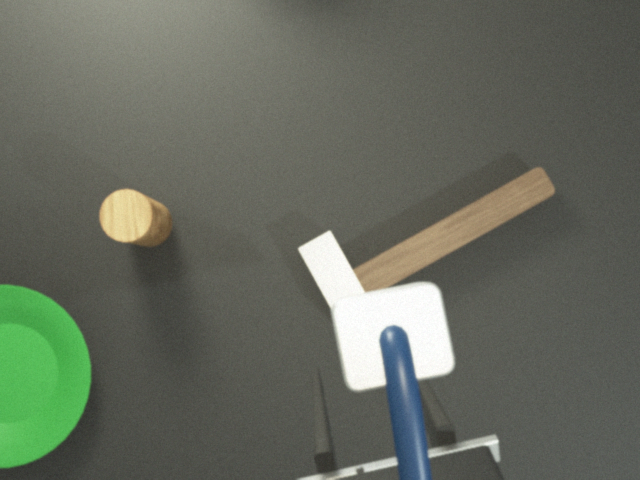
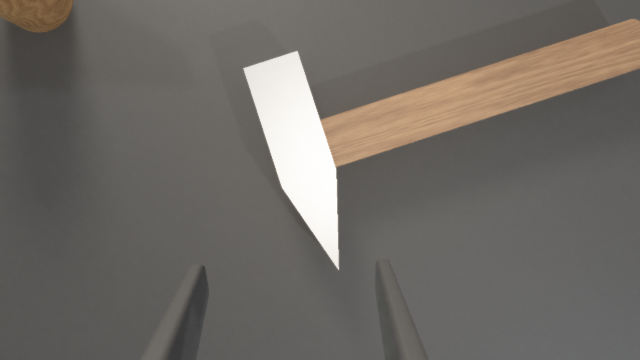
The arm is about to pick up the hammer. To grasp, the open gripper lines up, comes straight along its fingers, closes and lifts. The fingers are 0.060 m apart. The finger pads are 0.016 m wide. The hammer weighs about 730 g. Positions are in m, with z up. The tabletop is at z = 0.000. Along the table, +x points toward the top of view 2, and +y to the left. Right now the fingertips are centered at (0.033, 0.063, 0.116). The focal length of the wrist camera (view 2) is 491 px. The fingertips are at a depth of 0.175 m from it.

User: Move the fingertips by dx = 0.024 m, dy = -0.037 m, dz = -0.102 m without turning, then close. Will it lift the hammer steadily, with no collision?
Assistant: No.

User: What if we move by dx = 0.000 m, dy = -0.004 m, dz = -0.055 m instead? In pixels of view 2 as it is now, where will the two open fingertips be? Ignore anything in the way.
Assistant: (241, 255) and (368, 252)

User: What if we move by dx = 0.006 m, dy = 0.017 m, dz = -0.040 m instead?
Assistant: (188, 247) and (325, 243)

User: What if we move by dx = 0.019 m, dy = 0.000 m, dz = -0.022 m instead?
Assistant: (219, 220) and (368, 216)

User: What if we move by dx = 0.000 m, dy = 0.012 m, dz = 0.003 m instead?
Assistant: (172, 280) and (343, 275)

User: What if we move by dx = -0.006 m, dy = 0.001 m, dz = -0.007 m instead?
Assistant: (209, 290) and (370, 286)

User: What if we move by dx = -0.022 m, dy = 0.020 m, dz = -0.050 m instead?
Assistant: (187, 305) and (318, 301)

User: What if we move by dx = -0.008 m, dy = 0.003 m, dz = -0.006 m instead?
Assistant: (202, 296) and (365, 291)
